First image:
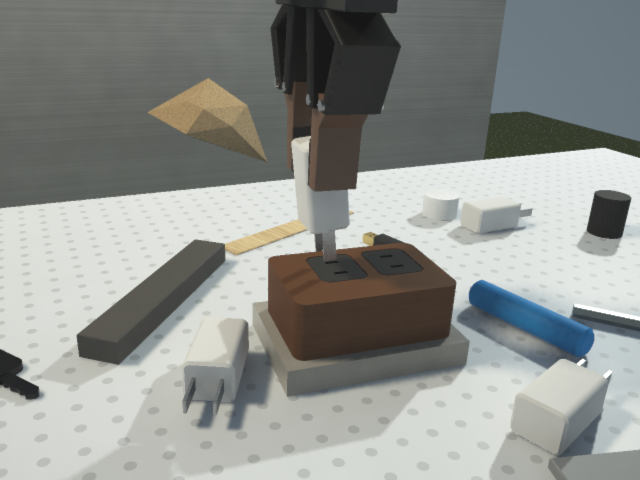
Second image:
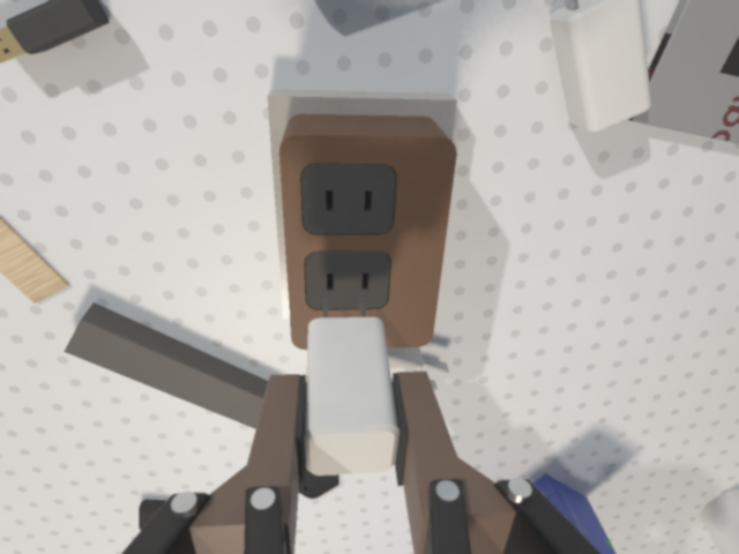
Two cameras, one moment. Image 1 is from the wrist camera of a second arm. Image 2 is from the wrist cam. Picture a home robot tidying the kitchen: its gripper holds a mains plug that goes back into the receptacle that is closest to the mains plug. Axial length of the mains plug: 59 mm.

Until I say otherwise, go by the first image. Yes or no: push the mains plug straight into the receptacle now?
No. Swing the mains plug's rear end 6° to the right and 2° away from the viewer, pivoting on its tip. Shift the mains plug 5.5 mm to the right. Then slide it straight in.
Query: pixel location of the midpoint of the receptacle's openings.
(336, 267)
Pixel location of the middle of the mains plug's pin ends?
(325, 255)
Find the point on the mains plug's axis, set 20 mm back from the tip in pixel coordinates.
(323, 218)
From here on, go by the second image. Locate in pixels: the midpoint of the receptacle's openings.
(347, 281)
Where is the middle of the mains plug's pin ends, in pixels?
(343, 304)
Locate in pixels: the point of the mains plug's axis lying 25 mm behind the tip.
(346, 356)
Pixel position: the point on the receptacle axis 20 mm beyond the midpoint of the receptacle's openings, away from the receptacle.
(350, 313)
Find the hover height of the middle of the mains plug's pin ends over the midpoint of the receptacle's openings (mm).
6.6
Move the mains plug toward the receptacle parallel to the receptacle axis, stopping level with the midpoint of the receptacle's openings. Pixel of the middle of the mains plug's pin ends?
(343, 294)
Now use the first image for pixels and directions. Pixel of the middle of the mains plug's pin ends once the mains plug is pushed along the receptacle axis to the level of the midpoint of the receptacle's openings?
(325, 267)
